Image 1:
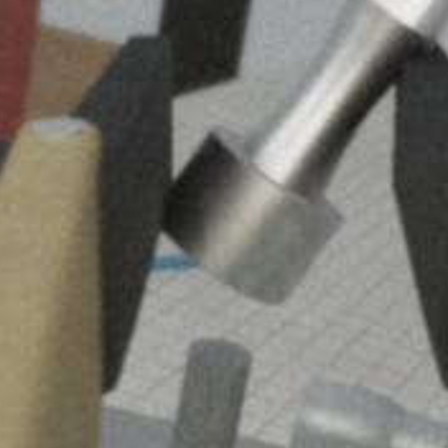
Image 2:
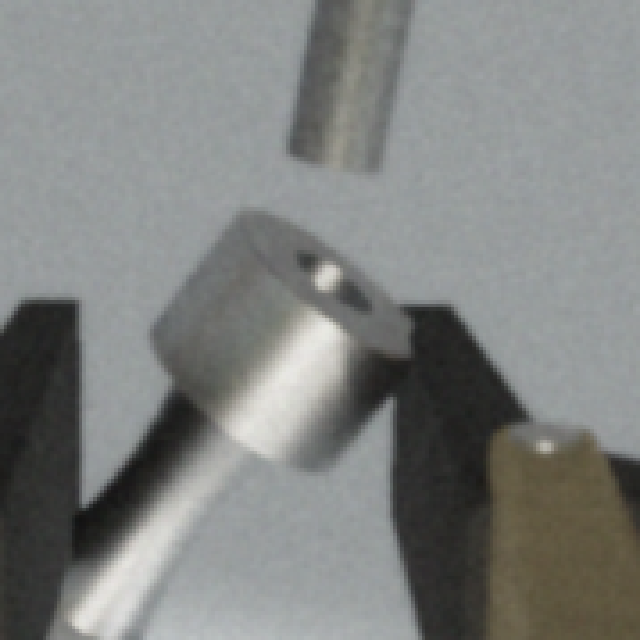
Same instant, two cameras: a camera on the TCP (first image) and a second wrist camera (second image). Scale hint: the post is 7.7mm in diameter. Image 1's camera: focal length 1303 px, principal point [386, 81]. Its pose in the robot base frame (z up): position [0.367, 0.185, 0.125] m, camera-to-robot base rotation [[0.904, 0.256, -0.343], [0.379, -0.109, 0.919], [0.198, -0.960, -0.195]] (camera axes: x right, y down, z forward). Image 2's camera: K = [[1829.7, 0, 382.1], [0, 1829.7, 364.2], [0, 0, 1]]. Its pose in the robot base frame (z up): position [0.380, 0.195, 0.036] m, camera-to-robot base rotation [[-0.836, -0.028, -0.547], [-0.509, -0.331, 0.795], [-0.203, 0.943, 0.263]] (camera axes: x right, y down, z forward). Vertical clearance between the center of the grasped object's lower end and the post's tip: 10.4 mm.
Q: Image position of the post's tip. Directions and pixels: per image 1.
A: [220, 352]

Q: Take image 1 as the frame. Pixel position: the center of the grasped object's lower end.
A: [218, 256]

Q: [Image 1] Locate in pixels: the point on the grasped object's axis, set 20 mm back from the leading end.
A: [315, 122]

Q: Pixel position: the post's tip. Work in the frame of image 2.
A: [332, 161]

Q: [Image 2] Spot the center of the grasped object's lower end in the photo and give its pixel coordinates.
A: [333, 281]

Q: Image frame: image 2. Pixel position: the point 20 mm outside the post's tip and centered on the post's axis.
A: [284, 399]

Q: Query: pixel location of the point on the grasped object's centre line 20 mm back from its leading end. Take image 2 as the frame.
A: [193, 460]

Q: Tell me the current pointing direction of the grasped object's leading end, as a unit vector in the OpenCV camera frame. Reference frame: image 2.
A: [0.61, -0.75, -0.27]

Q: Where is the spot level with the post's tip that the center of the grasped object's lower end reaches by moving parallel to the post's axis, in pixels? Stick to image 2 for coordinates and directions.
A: [359, 158]

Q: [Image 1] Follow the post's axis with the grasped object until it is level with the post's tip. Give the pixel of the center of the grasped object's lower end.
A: [203, 336]

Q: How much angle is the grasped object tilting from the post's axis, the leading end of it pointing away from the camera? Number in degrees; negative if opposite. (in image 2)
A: -3

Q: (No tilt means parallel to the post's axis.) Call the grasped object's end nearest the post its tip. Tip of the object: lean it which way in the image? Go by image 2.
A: Left

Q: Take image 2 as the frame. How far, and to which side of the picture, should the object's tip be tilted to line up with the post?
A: 26° to the left

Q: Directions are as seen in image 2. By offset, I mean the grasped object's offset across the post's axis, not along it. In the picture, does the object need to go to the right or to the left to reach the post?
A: It needs to go to the left.

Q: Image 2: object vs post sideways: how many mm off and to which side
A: 2.0 mm, right

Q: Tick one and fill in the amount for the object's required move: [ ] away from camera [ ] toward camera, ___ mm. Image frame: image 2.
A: Toward camera, 3.8 mm

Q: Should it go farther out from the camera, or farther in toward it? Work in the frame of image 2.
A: Farther in toward the camera, 3.8 mm.
